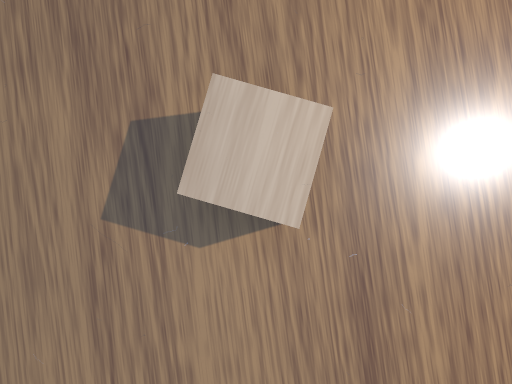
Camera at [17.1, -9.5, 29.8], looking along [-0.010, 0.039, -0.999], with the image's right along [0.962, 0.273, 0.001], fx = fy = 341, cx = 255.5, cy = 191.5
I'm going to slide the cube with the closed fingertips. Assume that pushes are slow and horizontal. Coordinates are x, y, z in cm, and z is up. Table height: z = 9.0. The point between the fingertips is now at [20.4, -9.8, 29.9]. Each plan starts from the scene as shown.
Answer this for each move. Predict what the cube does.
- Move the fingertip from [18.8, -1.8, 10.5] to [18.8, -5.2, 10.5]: It slides, and turns clockwise by about 10° (seen from above).
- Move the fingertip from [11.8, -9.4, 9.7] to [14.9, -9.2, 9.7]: It slides, and turns counterclockwise by about 15° (seen from above).
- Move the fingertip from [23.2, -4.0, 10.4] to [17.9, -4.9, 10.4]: It slides, and turns counterclockwise by about 25° (seen from above).
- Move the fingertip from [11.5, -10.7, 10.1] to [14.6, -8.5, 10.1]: It slides, and turns counterclockwise by about 5° (seen from above).
